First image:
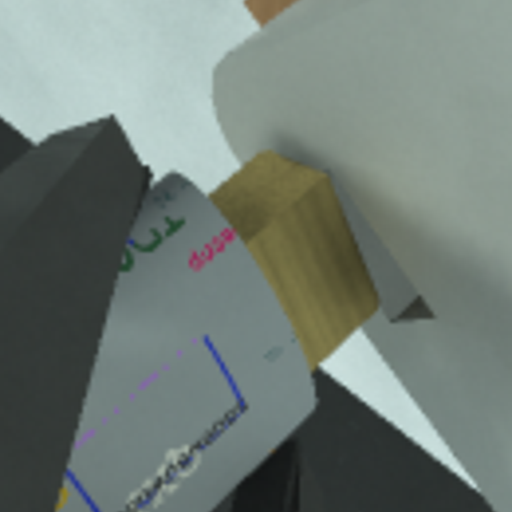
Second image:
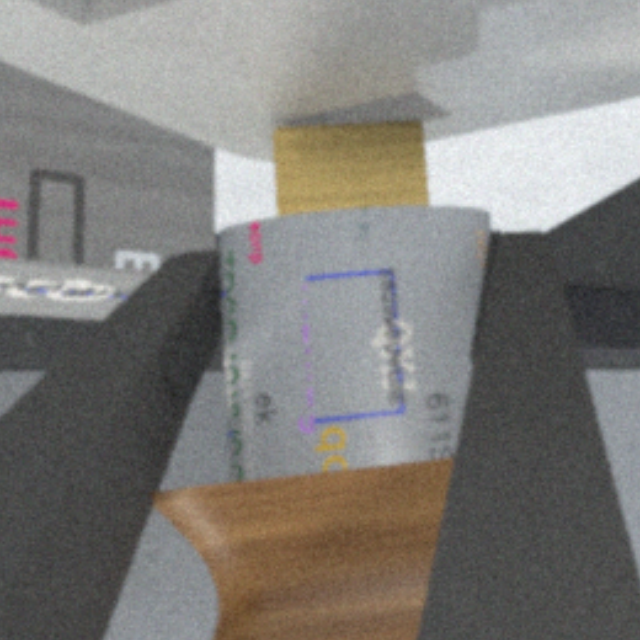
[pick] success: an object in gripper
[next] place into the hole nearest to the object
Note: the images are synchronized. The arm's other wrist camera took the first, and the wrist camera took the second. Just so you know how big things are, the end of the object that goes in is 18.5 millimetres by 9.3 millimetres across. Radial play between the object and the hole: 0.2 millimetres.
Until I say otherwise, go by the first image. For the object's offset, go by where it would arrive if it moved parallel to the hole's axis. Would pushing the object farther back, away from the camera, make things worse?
Yes

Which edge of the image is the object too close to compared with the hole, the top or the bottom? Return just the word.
top

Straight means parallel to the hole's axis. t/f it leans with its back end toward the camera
false

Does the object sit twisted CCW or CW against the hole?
It sits twisted 29° CW.

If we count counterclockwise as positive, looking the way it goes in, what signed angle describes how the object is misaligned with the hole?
-29°

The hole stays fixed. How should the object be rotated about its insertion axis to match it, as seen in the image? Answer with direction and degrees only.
counterclockwise 29 degrees

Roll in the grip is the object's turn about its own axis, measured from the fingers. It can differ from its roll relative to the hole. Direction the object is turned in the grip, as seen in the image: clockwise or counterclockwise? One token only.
clockwise

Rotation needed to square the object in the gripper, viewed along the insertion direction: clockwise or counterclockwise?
Counterclockwise
